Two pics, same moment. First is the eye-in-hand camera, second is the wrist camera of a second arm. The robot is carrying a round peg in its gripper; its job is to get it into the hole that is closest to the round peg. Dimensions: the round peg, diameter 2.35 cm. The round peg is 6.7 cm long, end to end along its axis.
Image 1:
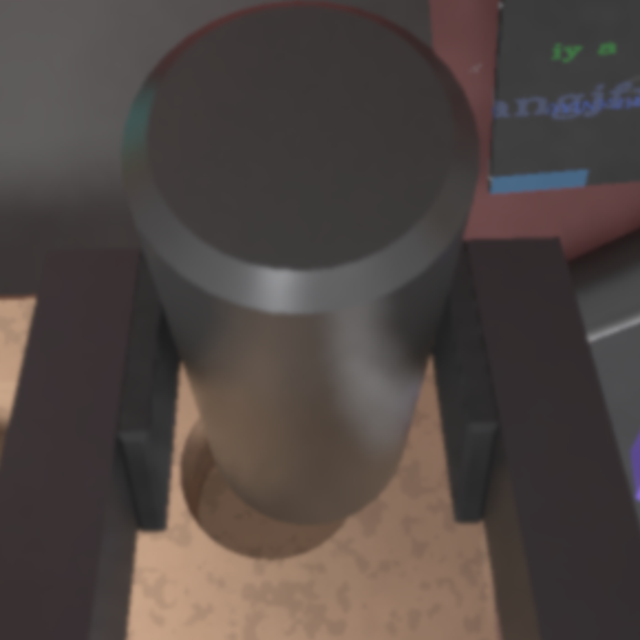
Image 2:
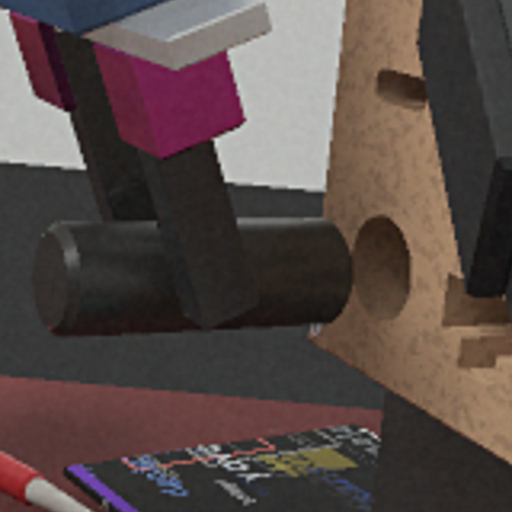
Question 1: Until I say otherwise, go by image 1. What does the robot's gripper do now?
Shift the round peg 5.0 mm left and 1.3 mm toward the camera. Then guide it straight in.
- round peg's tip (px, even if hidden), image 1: (308, 432)
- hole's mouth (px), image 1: (271, 468)
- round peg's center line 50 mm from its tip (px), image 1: (303, 250)
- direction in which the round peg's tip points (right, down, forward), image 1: [0.01, 0.35, 0.94]
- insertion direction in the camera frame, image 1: [0.01, 0.35, 0.94]
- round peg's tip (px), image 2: (329, 270)
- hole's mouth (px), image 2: (380, 268)
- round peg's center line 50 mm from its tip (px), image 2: (125, 277)
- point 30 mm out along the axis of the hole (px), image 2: (263, 272)
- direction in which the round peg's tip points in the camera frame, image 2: [0.90, 0.03, 0.43]
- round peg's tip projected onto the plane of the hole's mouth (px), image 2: (368, 269)
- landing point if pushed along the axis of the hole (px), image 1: (308, 455)
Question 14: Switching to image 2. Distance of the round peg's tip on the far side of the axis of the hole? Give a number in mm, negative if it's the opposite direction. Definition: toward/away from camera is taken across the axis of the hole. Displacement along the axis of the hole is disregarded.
5.2
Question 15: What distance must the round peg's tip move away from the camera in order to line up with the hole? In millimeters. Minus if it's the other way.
-5.2
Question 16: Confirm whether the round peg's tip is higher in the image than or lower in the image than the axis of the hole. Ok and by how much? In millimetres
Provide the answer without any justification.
lower, 0.1 mm
